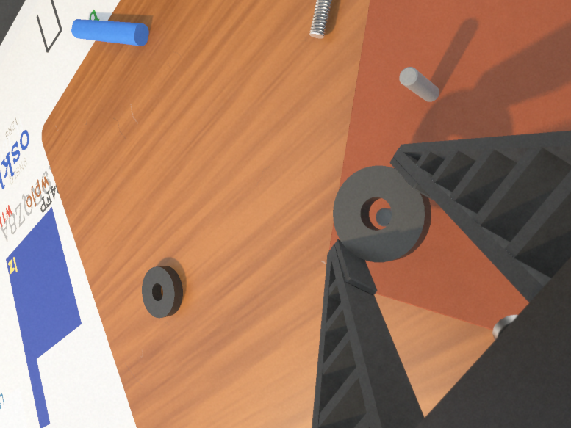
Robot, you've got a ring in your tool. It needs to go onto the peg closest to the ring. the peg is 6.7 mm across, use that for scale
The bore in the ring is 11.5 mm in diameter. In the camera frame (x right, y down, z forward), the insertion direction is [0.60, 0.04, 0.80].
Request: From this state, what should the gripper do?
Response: It's lined up and straight, so guide it straight on.
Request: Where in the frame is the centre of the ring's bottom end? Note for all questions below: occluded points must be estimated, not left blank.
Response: (384, 214)
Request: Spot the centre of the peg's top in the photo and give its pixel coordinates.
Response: (383, 217)
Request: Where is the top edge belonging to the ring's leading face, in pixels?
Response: (384, 167)
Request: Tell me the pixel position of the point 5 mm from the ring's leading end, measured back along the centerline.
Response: (378, 213)
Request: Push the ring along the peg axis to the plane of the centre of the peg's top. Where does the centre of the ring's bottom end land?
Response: (386, 214)
